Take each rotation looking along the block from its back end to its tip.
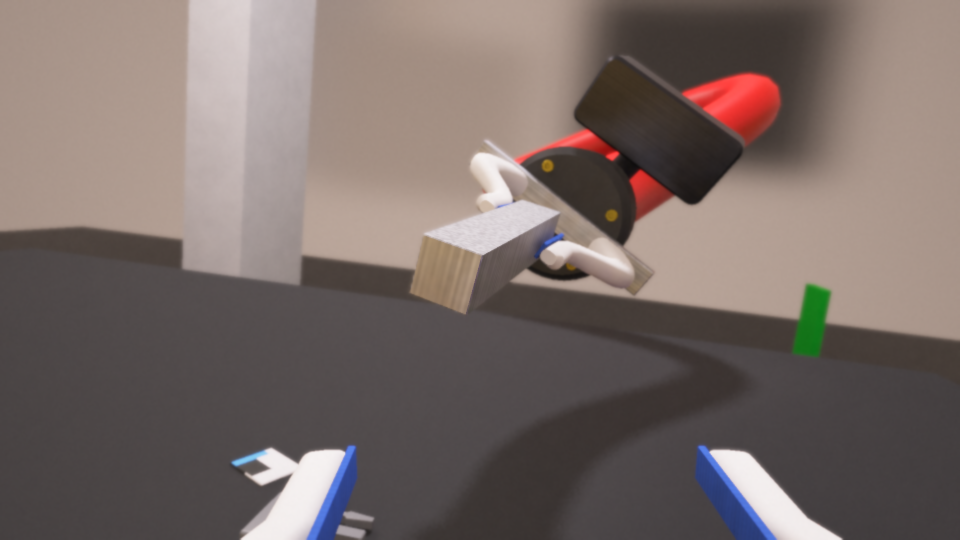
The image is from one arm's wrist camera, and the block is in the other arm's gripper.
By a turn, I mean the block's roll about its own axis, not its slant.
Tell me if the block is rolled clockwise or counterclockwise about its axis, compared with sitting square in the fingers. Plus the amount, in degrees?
Clockwise, 20 degrees
